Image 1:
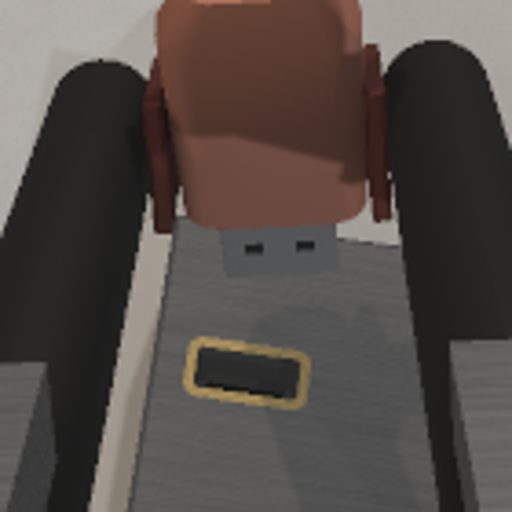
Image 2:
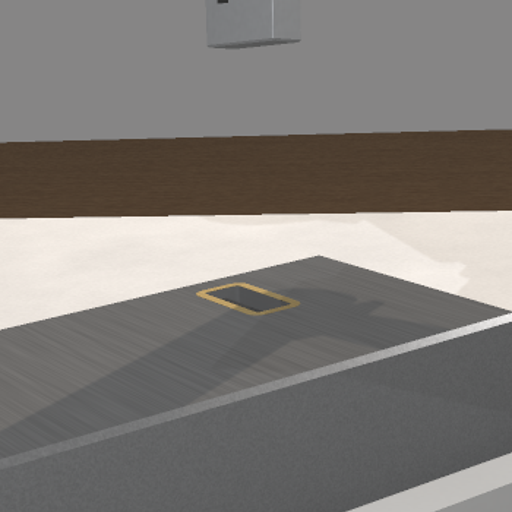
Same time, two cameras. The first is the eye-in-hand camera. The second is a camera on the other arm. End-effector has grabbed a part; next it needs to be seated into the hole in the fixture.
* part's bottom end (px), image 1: [282, 258]
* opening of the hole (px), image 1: [247, 373]
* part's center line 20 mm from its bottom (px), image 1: [270, 150]
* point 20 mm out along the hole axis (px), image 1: [254, 312]
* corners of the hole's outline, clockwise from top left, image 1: [198, 345], [301, 360], [296, 401], [192, 386]
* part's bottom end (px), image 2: [253, 44]
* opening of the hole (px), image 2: [247, 298]
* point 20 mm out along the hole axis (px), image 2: [234, 138]
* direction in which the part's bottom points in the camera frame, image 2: [0.01, 0.98, 0.17]
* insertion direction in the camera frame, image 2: [0.06, 0.93, 0.36]
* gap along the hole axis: 30.8 mm
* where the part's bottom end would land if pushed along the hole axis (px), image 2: [272, 298]
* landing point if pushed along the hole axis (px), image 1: [267, 357]
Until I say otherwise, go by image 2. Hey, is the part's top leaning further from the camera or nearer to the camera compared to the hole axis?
further
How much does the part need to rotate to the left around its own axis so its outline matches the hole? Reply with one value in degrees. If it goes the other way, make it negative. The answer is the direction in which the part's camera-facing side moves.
9
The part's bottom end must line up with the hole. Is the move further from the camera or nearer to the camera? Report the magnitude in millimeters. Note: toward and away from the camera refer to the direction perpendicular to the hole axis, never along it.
further, 0.6 mm
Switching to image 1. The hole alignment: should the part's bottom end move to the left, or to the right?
left
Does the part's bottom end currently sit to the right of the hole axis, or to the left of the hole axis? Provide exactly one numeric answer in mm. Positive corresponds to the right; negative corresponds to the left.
2.2
